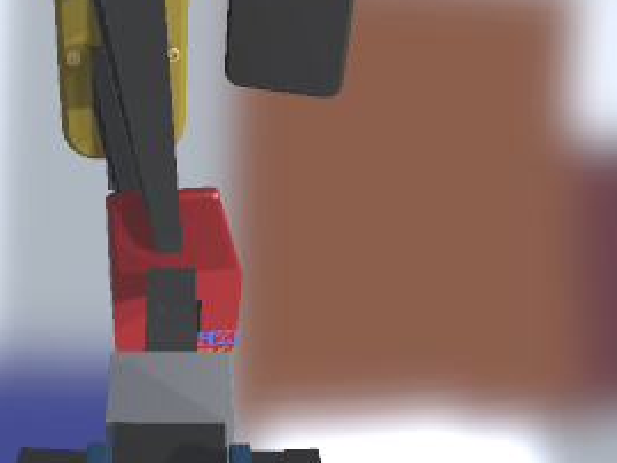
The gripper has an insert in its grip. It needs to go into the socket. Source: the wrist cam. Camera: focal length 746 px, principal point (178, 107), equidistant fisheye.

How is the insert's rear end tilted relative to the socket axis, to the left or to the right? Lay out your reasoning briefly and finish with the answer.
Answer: Tip at (171, 283)
30 mm back along its center line: (170, 446)
If it were straight, that would be at (200, 446)
The difference has a component of 30.1 px to the left
At about 8.15 px/mm, that's 30.1 / 8.15 = 3.7 mm
Its rear end leans asin(3.7 / 30) = 7° that way, so its tip points to the right
Final answer: Left

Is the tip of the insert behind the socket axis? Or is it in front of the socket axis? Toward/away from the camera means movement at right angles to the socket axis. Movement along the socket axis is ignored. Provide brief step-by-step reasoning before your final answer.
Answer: Tip at (171, 283), socket at (177, 319)
Gap along the axis ≈ 3.0 mm
Pushed straight in, it lands at (169, 270)
Its miss has a component of 49.2 px toward the viewer
Scale that way ≈ 4.4 px/mm
Offset = 49.2 / 4.4 = 11.2 mm
Final answer: In front

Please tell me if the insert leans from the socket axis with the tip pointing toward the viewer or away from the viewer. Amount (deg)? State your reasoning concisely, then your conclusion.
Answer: If it were straight, the insert would be seen about 44° from end-on
It's seen about 43° from end-on
Its rear end leans 44 - 43 = 1° toward the viewer, so its tip points away from the viewer
Final answer: Away, 1°

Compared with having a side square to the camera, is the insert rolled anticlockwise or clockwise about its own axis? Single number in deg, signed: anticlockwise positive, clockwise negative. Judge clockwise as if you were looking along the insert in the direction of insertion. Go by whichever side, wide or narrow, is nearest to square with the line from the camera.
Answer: 1

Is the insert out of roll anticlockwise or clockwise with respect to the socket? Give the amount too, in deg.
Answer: Anticlockwise, 1°
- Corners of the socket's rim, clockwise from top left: (153, 304), (201, 300), (199, 333), (153, 336)
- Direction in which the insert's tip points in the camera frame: [0.00, -0.49, 0.87]
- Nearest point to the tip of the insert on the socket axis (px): (179, 332)
